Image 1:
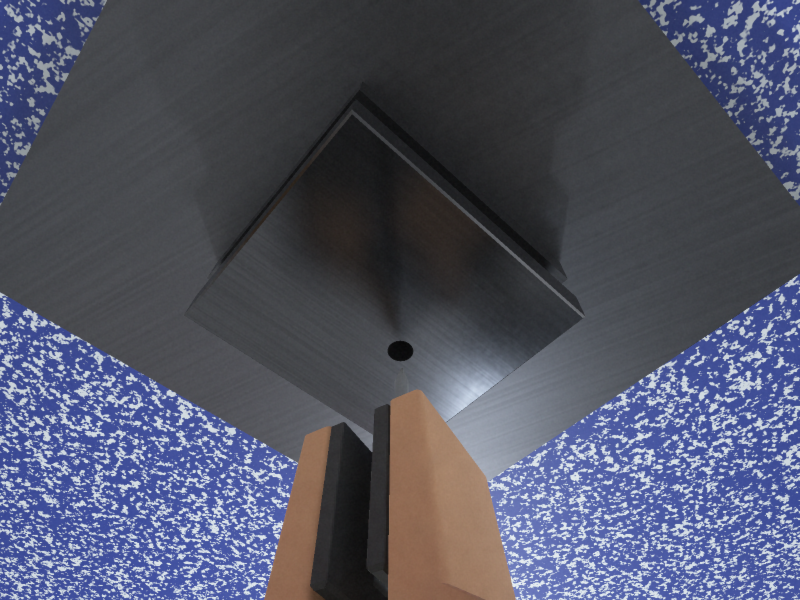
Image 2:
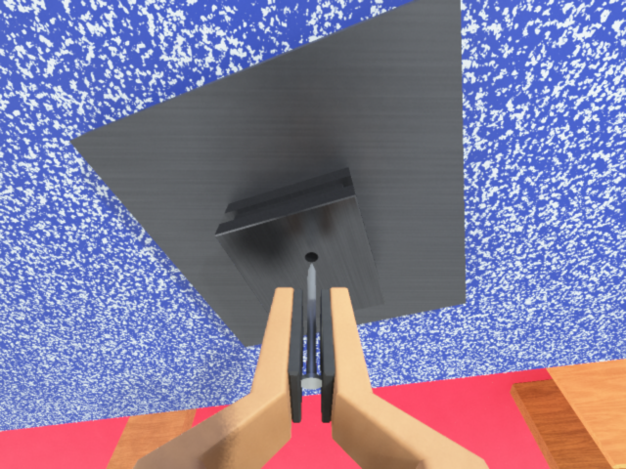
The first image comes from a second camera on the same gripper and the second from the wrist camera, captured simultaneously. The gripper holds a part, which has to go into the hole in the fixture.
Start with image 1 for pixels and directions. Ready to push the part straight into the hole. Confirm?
Yes. It's lined up and straight, so slide it straight in.
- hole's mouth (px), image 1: (400, 351)
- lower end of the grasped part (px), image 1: (401, 368)
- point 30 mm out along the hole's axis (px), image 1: (396, 485)
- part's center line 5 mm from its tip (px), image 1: (401, 387)
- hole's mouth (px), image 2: (311, 257)
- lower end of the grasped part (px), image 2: (311, 263)
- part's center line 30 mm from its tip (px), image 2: (311, 344)
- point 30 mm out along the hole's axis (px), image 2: (311, 332)
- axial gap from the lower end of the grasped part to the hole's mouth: 4.1 mm
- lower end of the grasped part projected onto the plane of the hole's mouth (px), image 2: (311, 255)
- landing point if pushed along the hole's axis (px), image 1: (402, 354)
